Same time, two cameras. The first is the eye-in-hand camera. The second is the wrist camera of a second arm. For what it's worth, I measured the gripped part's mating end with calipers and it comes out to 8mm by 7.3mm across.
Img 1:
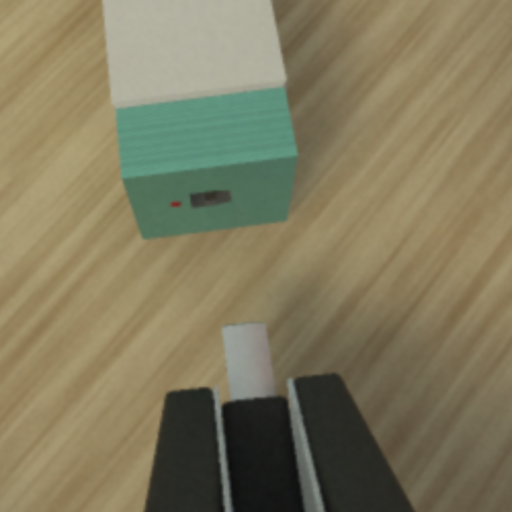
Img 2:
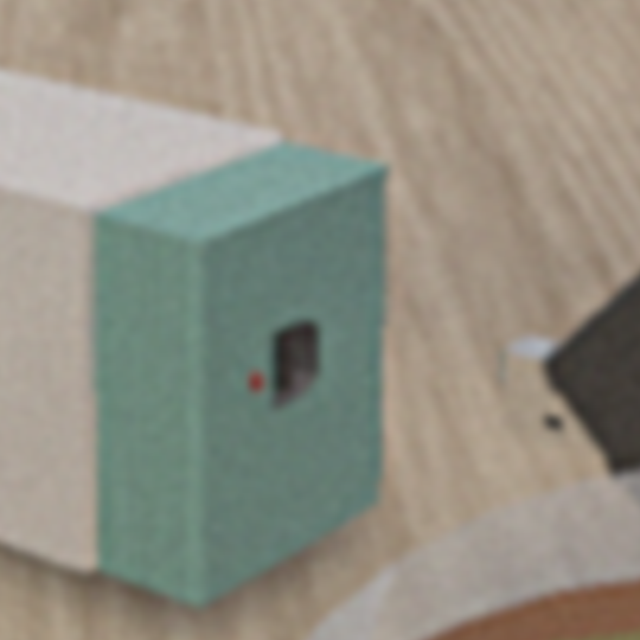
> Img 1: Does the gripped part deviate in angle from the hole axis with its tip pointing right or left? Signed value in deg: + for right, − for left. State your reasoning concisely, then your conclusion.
Tip at (243, 327)
20 mm back along its center line: (260, 456)
If it were straight, that would be at (262, 456)
The difference has a component of 1.9 px left
At about 6.3 px/mm, that's 1.9 / 6.3 = 0.3 mm
Its tail end leans asin(0.3 / 20) = 1° that way, so its tip points right
=> 1

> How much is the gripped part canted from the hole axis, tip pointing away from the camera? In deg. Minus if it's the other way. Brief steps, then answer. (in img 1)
If it were straight, the gripped part would be seen about 80° from end-on
It's seen about 79° from end-on
Its tail end leans 80 - 79 = 1° closer to the camera, so its tip points farther from the camera
=> 1

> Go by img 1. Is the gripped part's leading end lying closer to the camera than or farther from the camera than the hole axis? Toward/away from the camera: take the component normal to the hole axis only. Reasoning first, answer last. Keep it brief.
Img 1: tip at (243, 327), hole at (211, 198)
Img 2: tip at (523, 378), hole at (296, 361)
Let g be the gap along the axis, d the offset away from img 1's camera, and s the offset to the right in img 1
s ≈ 2.5 mm
In img 1 it looks 22.2 mm out along the axis: 0.95 g + 0.32 d = 22.2
In img 2 it looks -4.3 mm across the axis (down is positive): 0.88 d - 0.47 s = -4.3
Solving: g = 24.6 mm, d = -3.6 mm
=> Closer
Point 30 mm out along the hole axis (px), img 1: (234, 365)
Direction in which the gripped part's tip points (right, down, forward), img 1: [-0.09, -0.87, 0.48]
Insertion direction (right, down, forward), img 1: [-0.11, -0.87, 0.47]
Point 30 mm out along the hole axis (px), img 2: (558, 437)
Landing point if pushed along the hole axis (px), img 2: (310, 319)
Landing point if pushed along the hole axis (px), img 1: (223, 190)
